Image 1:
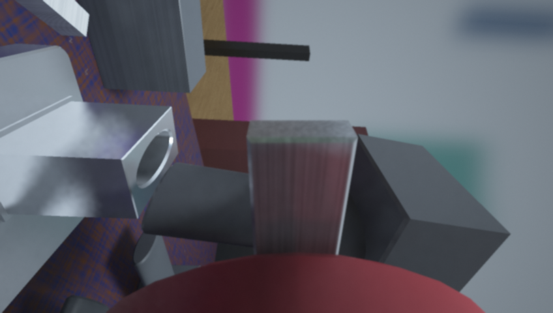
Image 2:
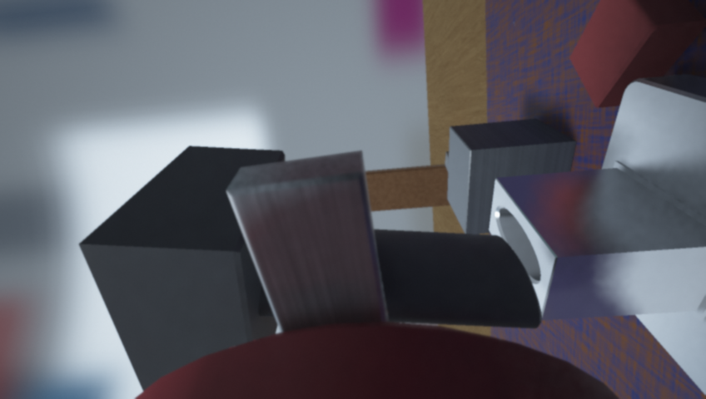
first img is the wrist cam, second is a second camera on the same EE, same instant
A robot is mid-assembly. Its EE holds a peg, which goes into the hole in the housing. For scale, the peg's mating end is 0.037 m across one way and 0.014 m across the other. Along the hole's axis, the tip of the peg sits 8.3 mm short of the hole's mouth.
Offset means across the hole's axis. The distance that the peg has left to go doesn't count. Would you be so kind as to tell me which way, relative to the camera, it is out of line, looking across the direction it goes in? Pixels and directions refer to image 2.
Toward the camera
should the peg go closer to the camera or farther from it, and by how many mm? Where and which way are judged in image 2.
farther from the camera, 17.6 mm
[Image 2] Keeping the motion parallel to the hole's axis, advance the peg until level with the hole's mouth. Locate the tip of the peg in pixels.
(543, 274)
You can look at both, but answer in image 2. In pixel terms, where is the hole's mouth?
(515, 240)
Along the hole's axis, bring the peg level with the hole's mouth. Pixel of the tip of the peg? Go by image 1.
(137, 191)
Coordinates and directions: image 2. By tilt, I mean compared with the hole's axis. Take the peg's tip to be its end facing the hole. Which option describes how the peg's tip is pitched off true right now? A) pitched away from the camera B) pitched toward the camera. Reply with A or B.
A
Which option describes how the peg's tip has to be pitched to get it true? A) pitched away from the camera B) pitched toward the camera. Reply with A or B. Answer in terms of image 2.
B
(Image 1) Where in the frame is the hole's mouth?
(157, 155)
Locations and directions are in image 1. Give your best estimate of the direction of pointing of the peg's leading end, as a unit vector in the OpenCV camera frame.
[-0.98, -0.16, -0.11]
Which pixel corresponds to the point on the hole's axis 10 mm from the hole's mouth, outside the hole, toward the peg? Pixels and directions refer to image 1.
(181, 156)
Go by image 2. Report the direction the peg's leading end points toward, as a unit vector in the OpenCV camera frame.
[1.00, 0.05, 0.01]
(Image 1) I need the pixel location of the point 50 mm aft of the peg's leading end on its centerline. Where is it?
(294, 212)
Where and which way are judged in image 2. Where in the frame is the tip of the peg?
(515, 276)
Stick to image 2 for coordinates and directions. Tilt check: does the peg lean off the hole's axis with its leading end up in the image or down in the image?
down
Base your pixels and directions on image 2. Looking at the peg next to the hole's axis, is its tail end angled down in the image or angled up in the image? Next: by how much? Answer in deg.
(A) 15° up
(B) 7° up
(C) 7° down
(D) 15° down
B
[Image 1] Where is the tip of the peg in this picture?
(160, 192)
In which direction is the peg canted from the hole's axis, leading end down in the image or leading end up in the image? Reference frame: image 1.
up
